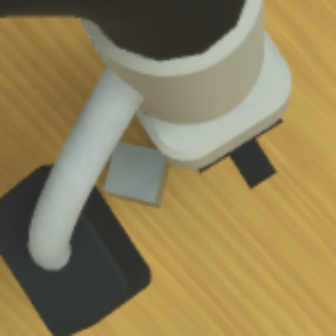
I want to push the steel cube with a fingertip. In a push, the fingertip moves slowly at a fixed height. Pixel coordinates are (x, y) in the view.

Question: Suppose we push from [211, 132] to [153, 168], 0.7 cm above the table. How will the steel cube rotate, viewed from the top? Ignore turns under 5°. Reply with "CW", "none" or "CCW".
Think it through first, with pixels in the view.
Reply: In the view, it goes mostly left.
The center of mass is at [138, 175].
The push's line passes through the center of mass.
Pushing left, through the center of mass, slides it with almost no turn.
Answer: none
